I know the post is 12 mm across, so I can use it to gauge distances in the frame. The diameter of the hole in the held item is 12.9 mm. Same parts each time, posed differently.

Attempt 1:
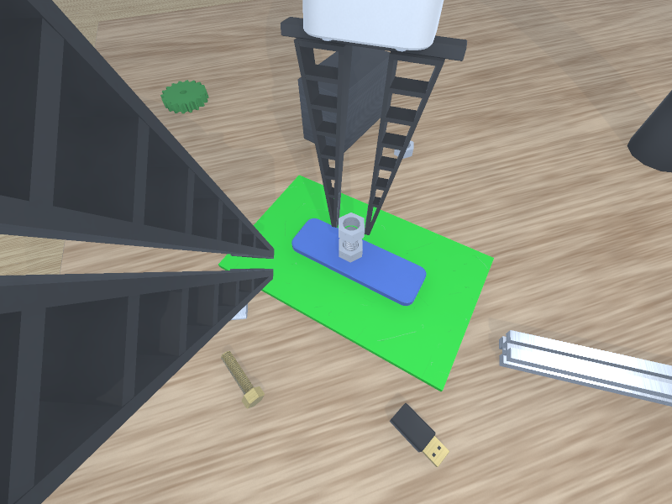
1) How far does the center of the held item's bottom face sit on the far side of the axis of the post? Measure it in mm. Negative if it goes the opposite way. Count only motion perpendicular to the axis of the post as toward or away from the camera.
0
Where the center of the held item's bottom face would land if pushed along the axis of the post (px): (351, 232)
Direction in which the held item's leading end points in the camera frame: [0.01, 0.55, 0.83]

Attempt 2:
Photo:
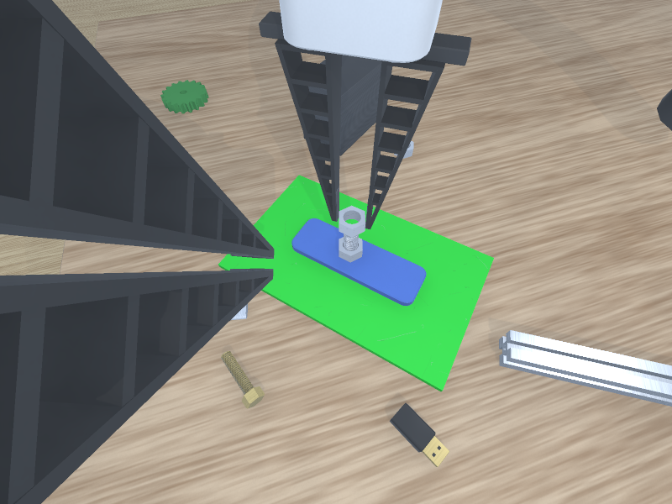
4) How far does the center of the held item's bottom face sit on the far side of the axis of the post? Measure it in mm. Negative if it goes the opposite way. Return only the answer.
0
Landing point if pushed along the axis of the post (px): (351, 232)
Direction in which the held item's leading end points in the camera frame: [0.01, 0.55, 0.84]

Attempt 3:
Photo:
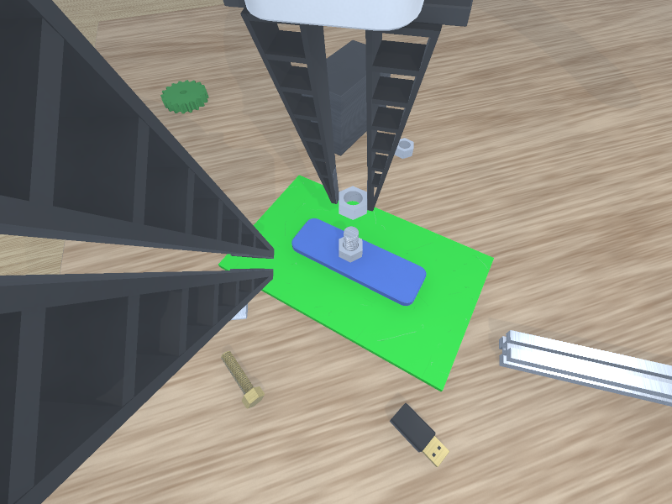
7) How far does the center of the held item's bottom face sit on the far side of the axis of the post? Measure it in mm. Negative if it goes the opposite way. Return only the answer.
0
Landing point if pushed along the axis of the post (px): (351, 232)
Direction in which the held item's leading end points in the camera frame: [0.01, 0.55, 0.84]

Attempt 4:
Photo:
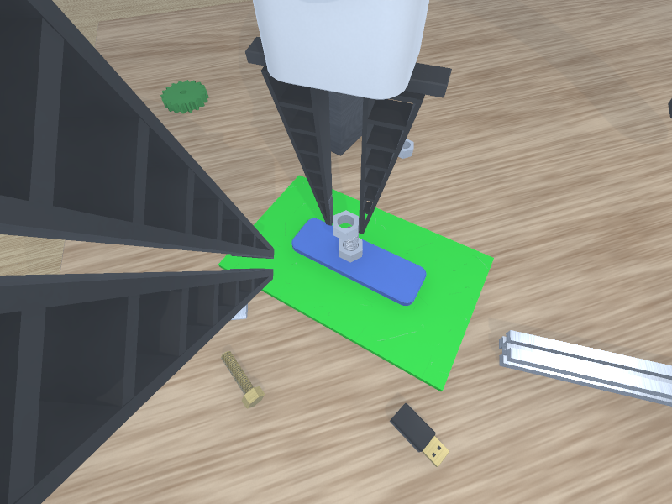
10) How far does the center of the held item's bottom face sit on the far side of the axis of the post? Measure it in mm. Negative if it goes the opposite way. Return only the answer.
2
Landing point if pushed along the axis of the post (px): (345, 229)
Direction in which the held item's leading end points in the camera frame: [0.01, 0.55, 0.84]

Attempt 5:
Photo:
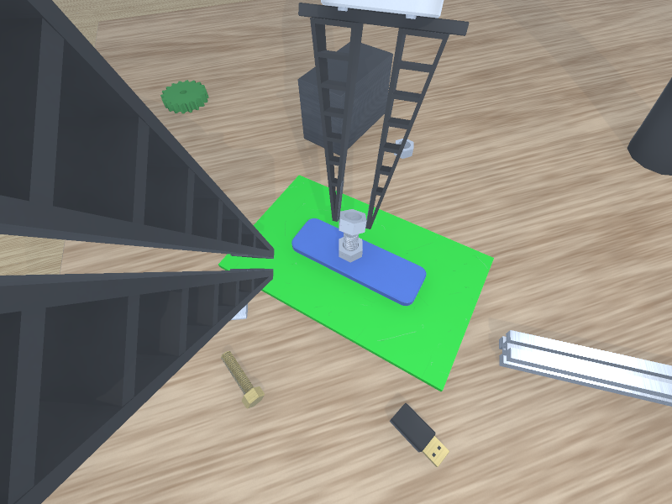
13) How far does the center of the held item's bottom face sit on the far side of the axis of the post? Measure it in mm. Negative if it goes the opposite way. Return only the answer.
0
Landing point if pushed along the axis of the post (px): (351, 232)
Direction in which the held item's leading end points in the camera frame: [-0.09, 0.81, 0.58]

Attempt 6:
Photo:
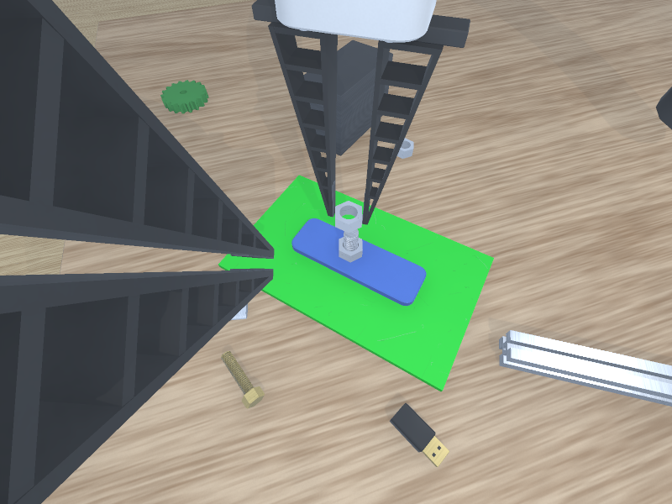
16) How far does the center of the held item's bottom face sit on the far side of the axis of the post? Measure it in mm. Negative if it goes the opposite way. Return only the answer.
-1
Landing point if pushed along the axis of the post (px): (347, 232)
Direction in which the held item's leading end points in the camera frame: [0.01, 0.55, 0.84]

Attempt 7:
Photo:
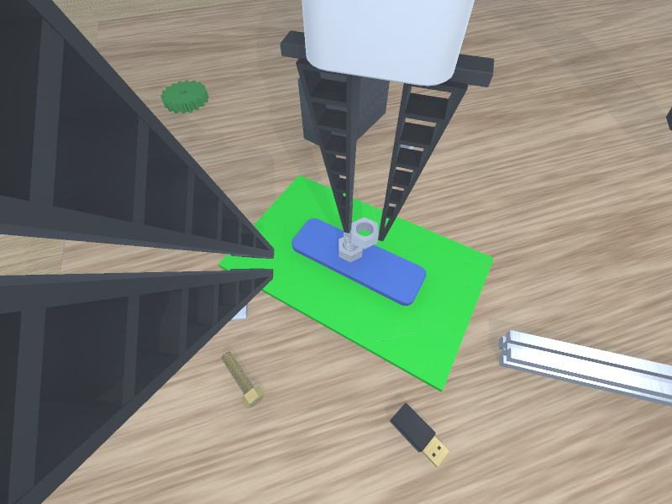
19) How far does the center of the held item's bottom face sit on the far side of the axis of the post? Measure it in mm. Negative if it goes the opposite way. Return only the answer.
-6
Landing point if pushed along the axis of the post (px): (363, 239)
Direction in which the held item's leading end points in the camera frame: [0.01, 0.55, 0.84]

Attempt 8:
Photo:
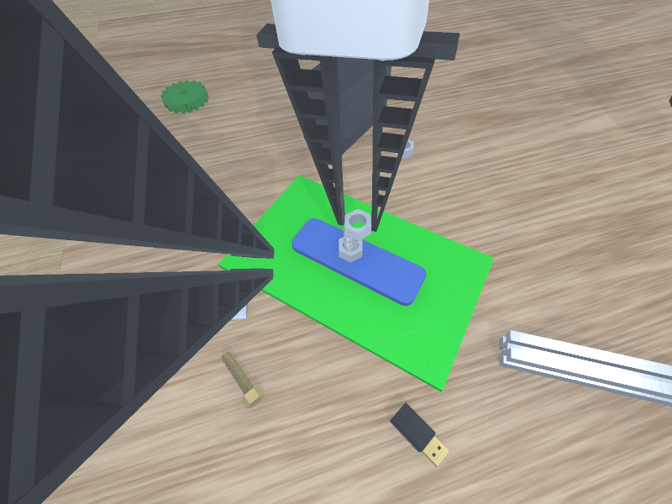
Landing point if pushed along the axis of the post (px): (357, 232)
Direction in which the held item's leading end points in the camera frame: [0.07, 0.51, 0.85]
